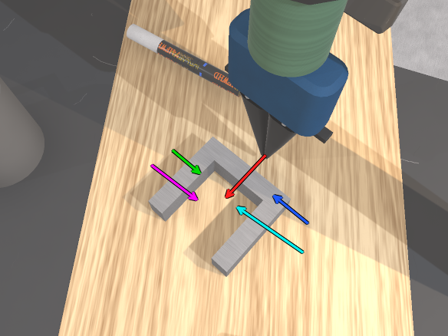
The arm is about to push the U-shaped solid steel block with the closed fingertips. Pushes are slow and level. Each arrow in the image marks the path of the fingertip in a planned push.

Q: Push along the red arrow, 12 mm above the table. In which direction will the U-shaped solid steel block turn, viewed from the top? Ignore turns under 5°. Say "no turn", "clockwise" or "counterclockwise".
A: no turn
